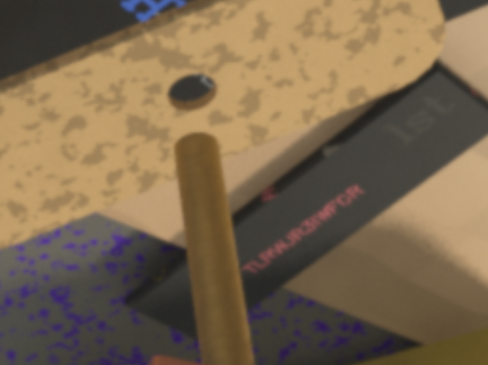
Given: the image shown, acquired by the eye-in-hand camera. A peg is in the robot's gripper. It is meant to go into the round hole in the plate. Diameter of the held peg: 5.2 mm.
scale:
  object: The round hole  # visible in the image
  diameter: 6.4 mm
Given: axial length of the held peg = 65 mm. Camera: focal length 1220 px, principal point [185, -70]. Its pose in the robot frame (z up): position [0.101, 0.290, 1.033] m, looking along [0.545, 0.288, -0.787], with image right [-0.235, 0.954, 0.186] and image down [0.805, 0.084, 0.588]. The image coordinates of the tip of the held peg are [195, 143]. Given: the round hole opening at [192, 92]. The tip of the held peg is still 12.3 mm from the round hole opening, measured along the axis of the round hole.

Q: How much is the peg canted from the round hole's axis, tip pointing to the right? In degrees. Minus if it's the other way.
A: 6

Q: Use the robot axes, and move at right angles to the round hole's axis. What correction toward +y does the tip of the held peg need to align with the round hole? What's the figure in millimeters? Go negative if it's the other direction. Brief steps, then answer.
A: Move to the right ≈ 1.2 mm, along [-0.42, 0.91, 0.00]
Move away from the viewer ≈ 4.4 mm, along [0.91, 0.42, 0.00]
y: 1.2 × 0.91 + 4.4 × 0.42 = 2.9 mm
So: 2.9

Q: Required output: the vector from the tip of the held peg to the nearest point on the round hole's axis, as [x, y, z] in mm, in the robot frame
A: [3.5, 2.9, 0.0]

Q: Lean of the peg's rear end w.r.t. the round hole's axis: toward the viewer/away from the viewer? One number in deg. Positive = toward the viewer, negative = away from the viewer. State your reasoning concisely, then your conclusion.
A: If it were straight, the peg would be seen about 48° from end-on
It's seen about 56° from end-on
Its rear end leans 56 - 48 = 8° away from the viewer, so its tip points toward the viewer
So: -8

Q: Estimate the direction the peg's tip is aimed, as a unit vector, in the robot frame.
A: [-0.17, 0.03, -0.98]

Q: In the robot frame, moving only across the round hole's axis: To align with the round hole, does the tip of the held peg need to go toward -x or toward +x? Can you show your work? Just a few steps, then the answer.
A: Move to the right ≈ 1.2 mm, along [-0.42, 0.91, 0.00]
Move away from the viewer ≈ 4.4 mm, along [0.91, 0.42, 0.00]
x: 1.2 × -0.42 + 4.4 × 0.91 = 3.5 mm
So: +x

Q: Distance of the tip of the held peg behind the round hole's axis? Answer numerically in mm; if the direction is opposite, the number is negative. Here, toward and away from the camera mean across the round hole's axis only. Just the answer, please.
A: -4.4
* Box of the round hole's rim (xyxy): [167, 74, 217, 110]
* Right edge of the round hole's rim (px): [216, 86]
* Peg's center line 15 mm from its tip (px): [212, 260]
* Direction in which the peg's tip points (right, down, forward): [-0.12, -0.71, 0.69]
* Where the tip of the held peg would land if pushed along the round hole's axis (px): [176, 71]
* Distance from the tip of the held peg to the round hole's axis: 4.5 mm
